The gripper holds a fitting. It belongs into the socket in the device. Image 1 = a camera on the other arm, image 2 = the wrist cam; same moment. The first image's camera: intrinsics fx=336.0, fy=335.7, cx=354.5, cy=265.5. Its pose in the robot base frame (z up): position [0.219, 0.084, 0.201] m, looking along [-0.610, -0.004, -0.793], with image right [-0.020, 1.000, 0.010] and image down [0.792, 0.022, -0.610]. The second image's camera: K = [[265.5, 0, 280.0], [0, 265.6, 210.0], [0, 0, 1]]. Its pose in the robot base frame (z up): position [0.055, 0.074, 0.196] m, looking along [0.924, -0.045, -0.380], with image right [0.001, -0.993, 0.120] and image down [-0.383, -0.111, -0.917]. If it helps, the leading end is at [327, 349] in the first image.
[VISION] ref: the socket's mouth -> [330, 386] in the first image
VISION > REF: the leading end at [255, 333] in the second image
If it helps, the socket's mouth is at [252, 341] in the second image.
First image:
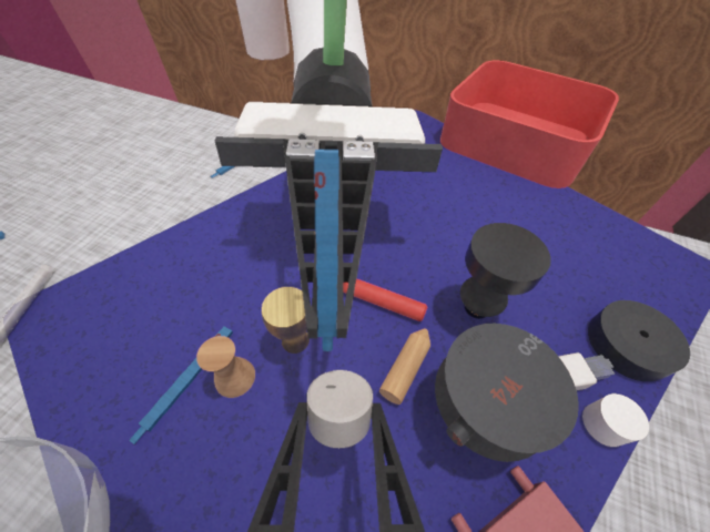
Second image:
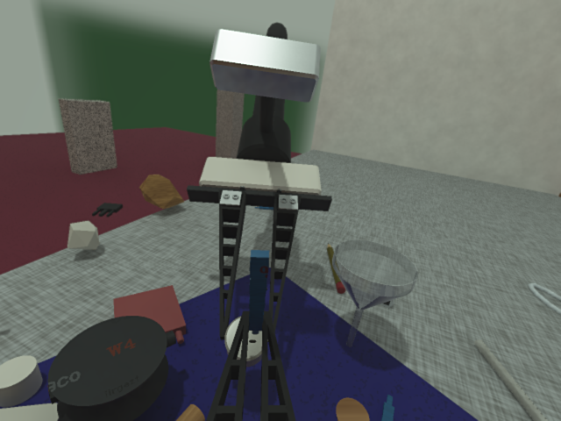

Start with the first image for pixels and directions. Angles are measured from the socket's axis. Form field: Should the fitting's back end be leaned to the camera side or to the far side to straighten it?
The back end should be leaned 3° to the far side.
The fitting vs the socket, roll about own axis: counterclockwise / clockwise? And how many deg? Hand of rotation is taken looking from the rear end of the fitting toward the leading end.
Unclear from this view: somewhere between 23° clockwise and 11° counterclockwise. A closer look or another angle would help.
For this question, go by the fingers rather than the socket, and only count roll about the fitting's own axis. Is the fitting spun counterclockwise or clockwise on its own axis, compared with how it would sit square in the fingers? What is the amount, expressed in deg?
Unclear from this view: somewhere between 10° clockwise and 24° counterclockwise. I'd look again from closer, or from another side.
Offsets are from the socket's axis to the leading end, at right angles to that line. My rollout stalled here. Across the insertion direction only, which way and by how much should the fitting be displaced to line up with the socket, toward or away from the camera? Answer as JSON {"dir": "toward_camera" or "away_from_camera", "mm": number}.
{"dir": "toward_camera", "mm": 1.2}
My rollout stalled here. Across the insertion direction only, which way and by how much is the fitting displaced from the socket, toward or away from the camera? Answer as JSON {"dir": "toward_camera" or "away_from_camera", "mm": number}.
{"dir": "away_from_camera", "mm": 1.2}
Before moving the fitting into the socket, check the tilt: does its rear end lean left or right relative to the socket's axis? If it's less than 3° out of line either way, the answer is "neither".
neither
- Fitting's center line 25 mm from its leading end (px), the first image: [327, 297]
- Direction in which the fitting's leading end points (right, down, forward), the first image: [-0.04, 0.87, 0.50]
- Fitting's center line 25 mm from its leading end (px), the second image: [256, 314]
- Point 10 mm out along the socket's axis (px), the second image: [252, 336]
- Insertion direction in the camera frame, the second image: [-0.09, 0.67, 0.74]
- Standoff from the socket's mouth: 0.0188 m
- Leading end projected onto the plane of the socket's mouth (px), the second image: [254, 343]
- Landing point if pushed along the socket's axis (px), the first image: [327, 384]
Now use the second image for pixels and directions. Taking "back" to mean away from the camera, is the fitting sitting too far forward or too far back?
too far forward
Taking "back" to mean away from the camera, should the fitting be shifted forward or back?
back
